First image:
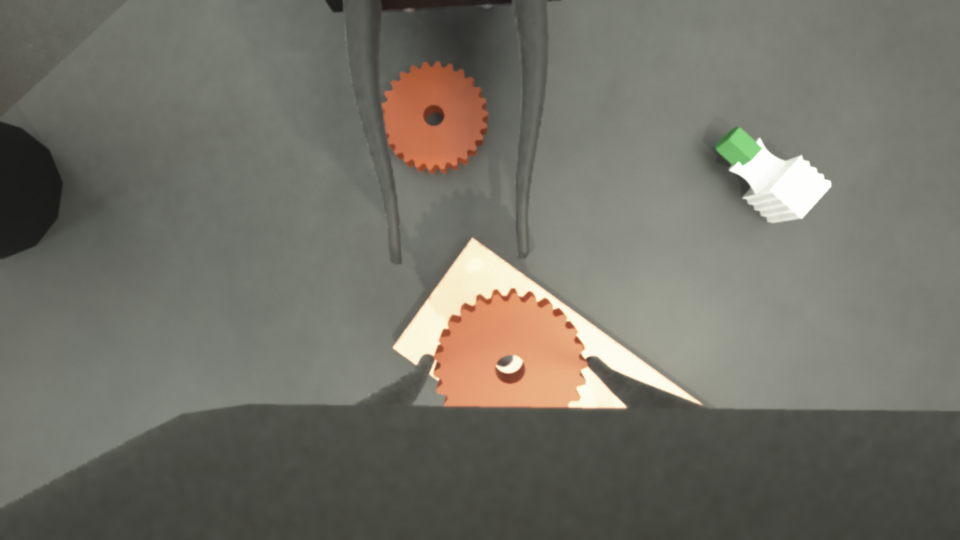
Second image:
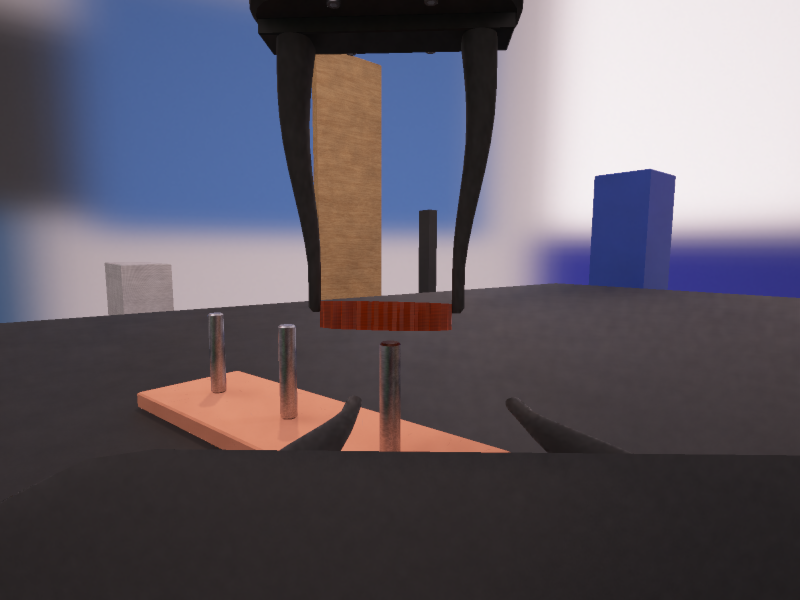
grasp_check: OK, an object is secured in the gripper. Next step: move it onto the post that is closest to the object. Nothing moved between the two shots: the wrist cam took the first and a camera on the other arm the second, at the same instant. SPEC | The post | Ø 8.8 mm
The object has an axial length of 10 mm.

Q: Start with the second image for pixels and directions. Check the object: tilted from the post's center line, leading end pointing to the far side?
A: no
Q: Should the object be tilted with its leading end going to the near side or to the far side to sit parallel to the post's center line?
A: far side
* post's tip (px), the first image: (503, 356)
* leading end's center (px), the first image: (508, 359)
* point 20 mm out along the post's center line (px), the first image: (506, 368)
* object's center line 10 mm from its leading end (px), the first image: (510, 369)
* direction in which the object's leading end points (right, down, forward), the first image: [0.01, -0.14, 0.99]
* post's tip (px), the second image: (390, 342)
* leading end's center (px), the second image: (386, 328)
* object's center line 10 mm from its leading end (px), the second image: (386, 303)
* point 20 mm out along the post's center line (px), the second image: (390, 293)
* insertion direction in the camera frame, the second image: [0.00, 0.99, 0.12]
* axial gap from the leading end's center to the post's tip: 6 mm
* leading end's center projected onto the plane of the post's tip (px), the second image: (386, 342)
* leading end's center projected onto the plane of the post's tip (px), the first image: (507, 355)
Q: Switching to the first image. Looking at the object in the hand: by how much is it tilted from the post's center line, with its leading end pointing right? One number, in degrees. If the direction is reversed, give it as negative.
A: 1
